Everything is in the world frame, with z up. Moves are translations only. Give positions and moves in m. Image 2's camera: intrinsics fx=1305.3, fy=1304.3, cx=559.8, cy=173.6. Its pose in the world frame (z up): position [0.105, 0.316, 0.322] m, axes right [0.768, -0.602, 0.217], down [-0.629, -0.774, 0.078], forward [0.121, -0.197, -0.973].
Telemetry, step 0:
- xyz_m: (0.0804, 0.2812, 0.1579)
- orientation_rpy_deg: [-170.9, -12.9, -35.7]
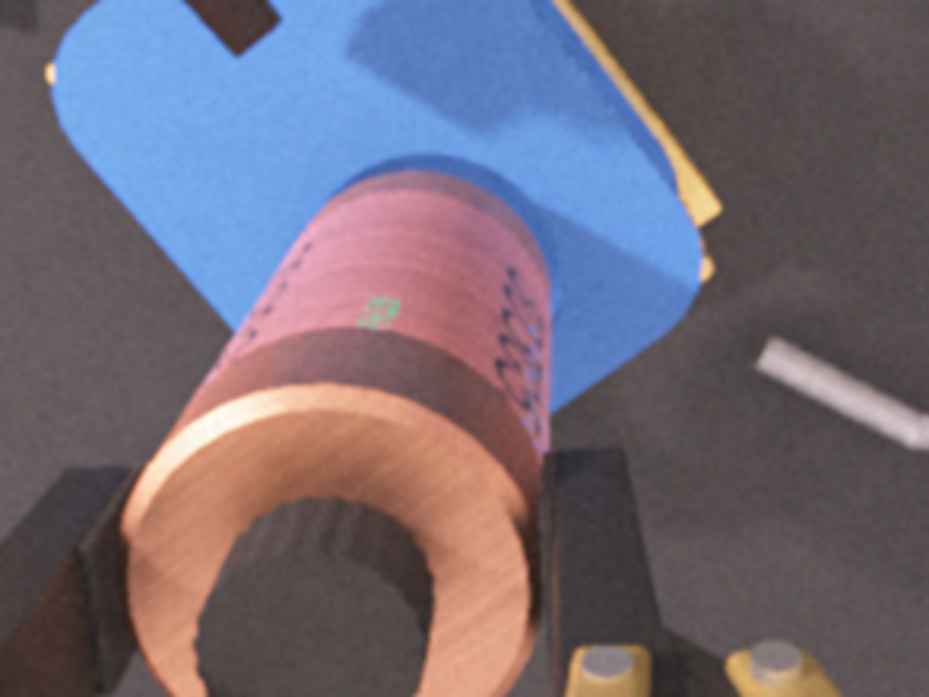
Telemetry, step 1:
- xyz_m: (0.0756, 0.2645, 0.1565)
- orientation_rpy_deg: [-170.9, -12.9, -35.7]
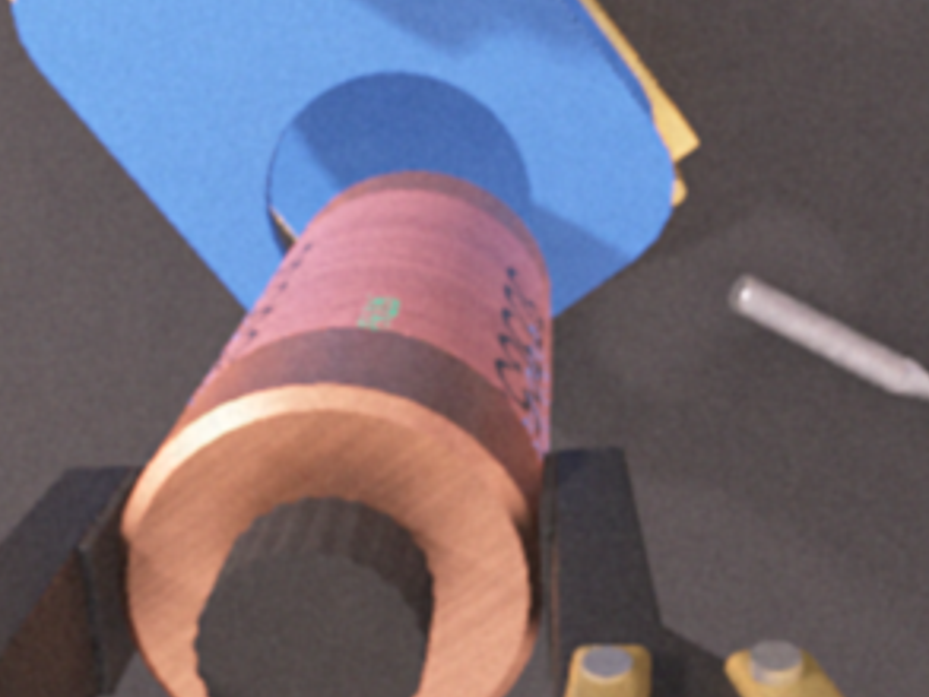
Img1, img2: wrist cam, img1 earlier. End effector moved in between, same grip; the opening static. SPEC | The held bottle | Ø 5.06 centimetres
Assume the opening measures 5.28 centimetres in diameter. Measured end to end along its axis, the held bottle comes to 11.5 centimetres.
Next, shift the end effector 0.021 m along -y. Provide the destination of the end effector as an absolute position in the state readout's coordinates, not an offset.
(0.0756, 0.2435, 0.1565)

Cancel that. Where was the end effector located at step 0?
(0.0804, 0.2812, 0.1579)

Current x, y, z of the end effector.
(0.0756, 0.2645, 0.1565)
